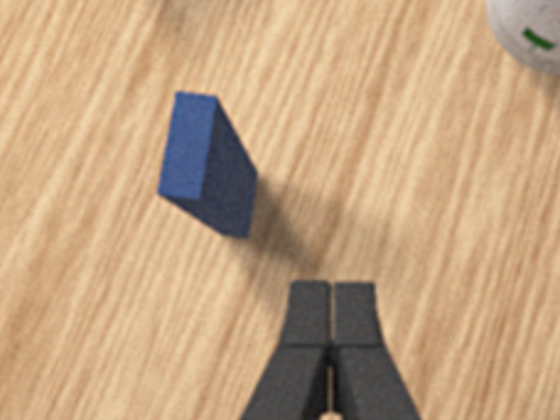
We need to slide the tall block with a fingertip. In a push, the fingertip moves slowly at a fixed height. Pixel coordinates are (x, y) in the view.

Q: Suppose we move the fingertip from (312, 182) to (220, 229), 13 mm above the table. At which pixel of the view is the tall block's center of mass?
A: (219, 180)

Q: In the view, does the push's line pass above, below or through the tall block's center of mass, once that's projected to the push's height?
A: Below it

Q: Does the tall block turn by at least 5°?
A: Yes
